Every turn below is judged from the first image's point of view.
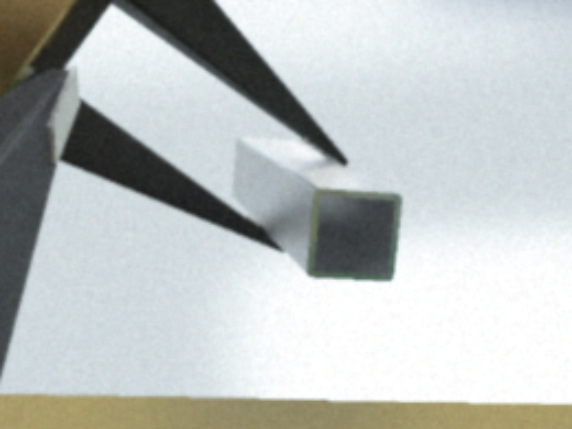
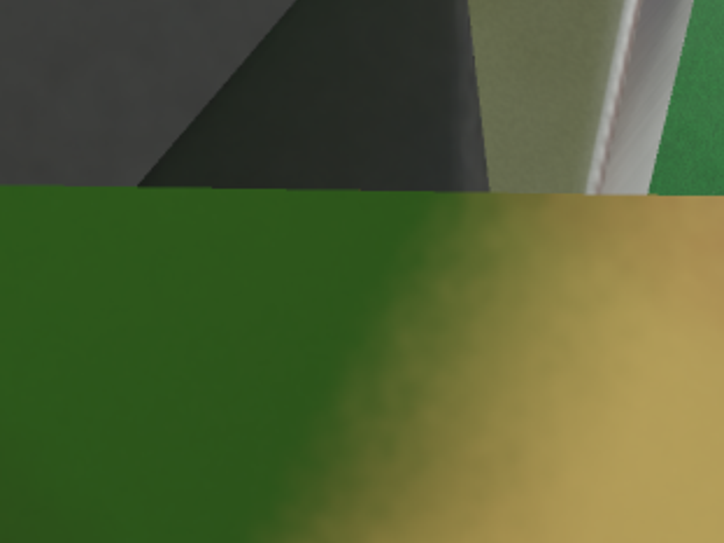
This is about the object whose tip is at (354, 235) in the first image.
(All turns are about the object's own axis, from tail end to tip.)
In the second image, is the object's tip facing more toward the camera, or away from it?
Away
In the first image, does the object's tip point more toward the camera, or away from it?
Toward
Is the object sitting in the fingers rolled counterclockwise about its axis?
Yes
